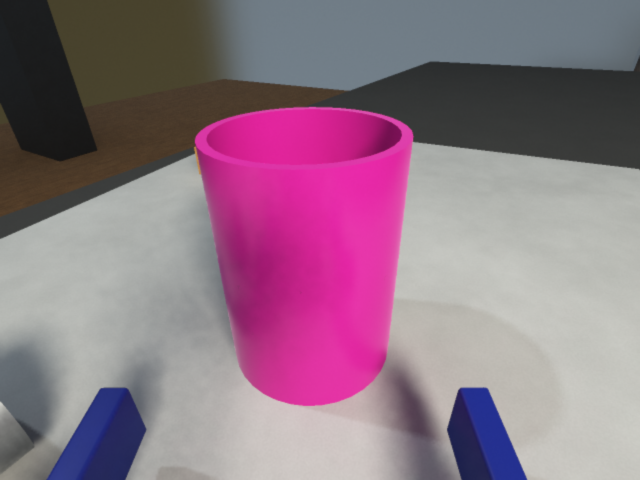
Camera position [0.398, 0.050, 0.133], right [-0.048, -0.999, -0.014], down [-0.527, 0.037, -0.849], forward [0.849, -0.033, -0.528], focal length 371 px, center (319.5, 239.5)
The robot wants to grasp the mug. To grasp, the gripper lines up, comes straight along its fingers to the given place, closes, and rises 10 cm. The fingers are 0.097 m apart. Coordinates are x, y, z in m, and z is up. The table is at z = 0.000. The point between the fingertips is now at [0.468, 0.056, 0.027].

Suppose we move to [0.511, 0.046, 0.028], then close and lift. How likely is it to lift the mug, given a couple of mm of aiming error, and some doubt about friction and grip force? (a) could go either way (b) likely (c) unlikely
a

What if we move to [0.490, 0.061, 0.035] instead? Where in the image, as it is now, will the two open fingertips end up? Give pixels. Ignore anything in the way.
[142, 340] and [420, 339]

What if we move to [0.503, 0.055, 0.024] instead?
[176, 335] and [422, 334]

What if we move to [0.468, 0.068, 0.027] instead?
[98, 411] and [412, 411]
